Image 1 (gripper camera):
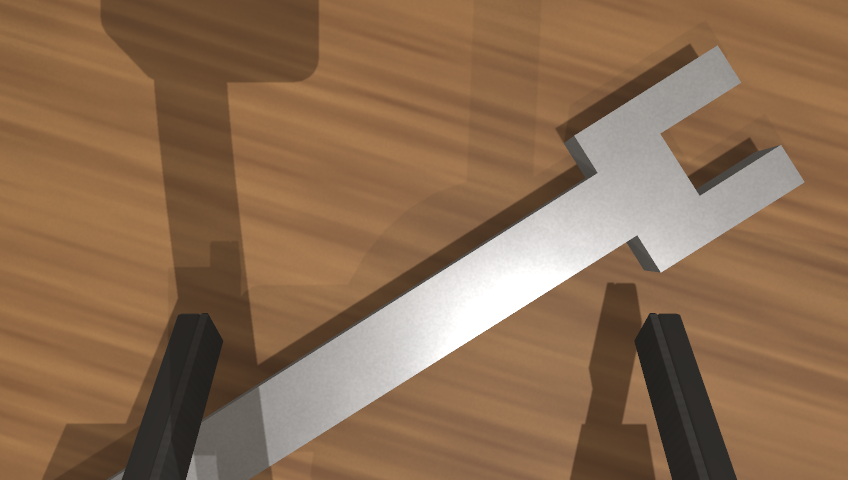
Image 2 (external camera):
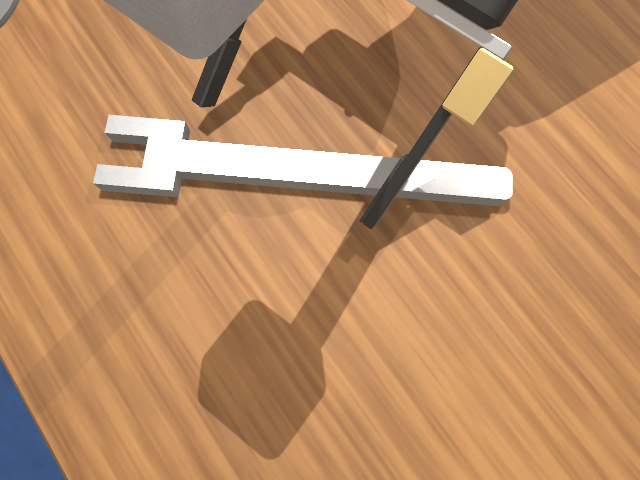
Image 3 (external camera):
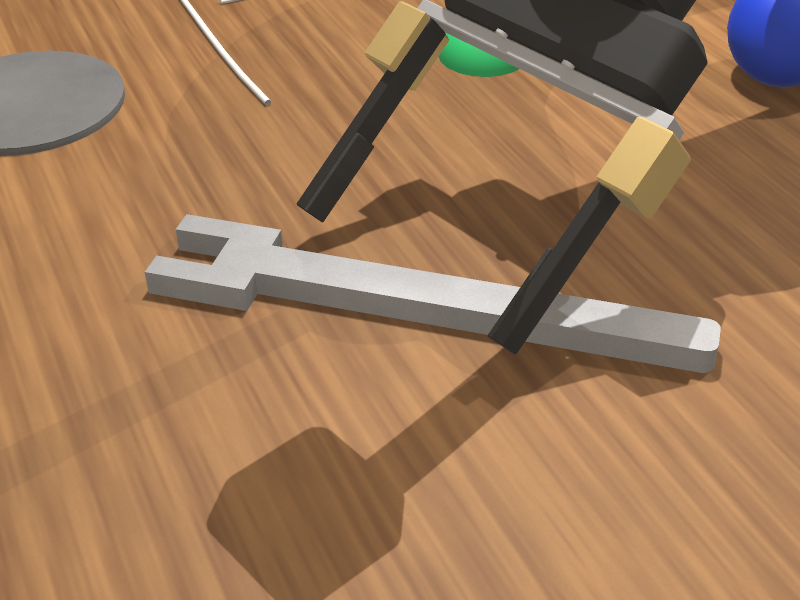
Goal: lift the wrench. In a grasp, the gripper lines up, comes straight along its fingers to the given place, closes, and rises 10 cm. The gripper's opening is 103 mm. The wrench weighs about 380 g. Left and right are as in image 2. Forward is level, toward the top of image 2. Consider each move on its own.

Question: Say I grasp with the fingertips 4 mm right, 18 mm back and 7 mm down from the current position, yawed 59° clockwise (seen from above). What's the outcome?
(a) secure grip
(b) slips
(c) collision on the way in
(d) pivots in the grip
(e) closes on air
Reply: a

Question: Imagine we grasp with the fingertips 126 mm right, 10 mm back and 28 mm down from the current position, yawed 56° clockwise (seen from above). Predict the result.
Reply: A finger hits the table on the way in.

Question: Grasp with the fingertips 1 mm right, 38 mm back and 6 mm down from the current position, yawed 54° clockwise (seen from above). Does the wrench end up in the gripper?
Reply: Yes

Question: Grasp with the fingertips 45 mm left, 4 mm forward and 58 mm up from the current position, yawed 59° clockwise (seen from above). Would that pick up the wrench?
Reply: No

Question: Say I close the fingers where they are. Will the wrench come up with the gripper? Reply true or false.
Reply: false

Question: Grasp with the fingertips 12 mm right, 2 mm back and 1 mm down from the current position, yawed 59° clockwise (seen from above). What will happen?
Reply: It's held firmly, and lifts cleanly.

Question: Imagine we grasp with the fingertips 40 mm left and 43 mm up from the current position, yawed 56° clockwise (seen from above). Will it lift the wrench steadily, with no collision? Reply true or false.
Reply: false

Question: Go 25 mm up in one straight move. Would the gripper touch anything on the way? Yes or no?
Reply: No

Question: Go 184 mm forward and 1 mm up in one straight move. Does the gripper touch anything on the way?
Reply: Yes.

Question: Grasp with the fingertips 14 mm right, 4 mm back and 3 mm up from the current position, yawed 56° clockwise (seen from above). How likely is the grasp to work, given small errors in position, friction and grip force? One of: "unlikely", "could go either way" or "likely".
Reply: could go either way
